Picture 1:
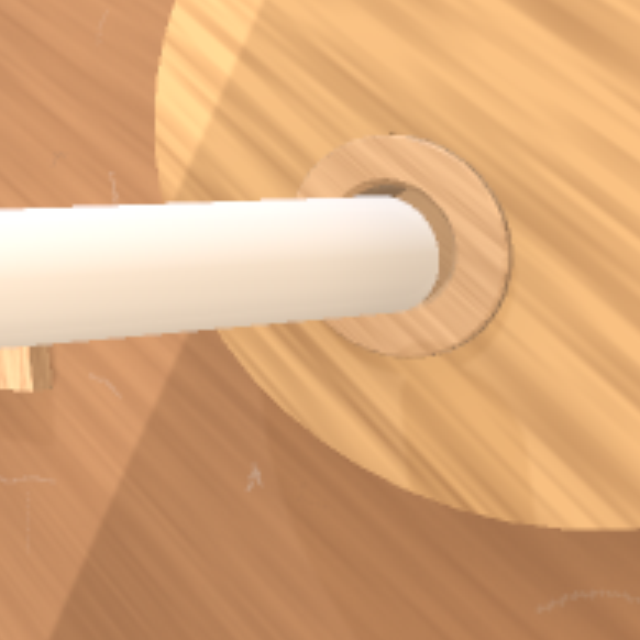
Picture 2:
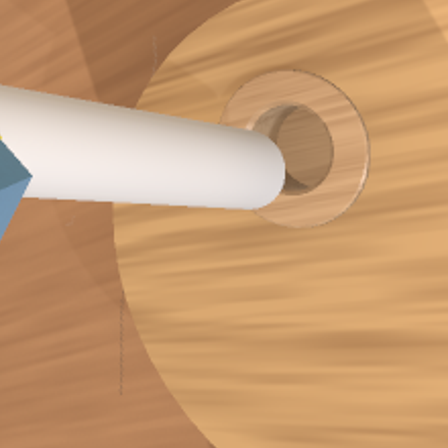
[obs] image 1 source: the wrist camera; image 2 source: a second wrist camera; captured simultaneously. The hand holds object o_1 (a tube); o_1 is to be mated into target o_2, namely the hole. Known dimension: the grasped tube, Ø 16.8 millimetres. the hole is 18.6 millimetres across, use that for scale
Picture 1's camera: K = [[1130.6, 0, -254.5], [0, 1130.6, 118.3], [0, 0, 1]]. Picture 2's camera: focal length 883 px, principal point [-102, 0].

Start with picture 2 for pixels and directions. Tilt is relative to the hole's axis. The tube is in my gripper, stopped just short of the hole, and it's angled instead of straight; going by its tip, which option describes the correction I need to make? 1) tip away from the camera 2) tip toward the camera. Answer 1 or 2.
2
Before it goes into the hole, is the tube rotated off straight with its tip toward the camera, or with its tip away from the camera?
It's rotated with its tip away from the camera.
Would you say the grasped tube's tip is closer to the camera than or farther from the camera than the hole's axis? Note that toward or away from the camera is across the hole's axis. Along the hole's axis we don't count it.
Farther
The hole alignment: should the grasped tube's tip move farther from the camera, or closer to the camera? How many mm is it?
4 mm closer
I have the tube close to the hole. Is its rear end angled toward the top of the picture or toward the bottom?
Top
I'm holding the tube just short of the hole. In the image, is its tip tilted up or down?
Down
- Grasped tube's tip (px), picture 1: [384, 254]
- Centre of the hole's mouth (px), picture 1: [387, 245]
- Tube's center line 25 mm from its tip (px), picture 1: [255, 262]
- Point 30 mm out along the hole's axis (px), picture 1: [261, 257]
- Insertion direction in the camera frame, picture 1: [0.87, 0.00, 0.49]
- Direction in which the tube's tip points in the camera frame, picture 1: [0.92, 0.00, 0.39]
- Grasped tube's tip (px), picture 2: [246, 169]
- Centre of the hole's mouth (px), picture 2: [286, 147]
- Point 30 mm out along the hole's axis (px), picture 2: [209, 150]
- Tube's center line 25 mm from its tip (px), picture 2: [186, 162]
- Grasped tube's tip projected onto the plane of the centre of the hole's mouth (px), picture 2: [271, 167]
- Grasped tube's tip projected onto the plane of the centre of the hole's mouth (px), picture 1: [425, 249]
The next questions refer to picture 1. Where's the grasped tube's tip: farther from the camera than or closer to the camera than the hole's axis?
Closer
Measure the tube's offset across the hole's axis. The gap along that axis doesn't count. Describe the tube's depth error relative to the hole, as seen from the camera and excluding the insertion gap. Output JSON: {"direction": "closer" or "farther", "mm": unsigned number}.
{"direction": "closer", "mm": 6}
